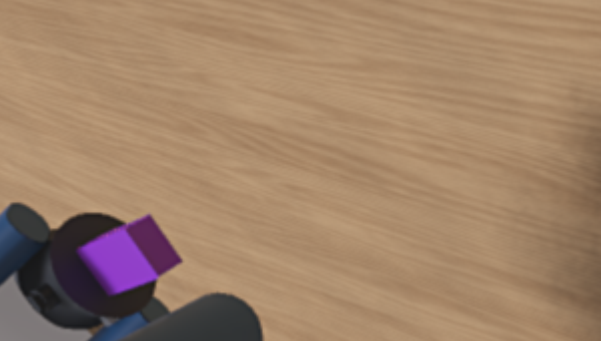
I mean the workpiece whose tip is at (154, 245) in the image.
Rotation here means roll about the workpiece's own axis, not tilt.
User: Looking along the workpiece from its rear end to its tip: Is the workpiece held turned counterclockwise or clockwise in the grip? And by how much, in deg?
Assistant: counterclockwise, 20°

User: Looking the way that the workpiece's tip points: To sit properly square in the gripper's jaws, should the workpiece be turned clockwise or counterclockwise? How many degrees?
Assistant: clockwise, 20°
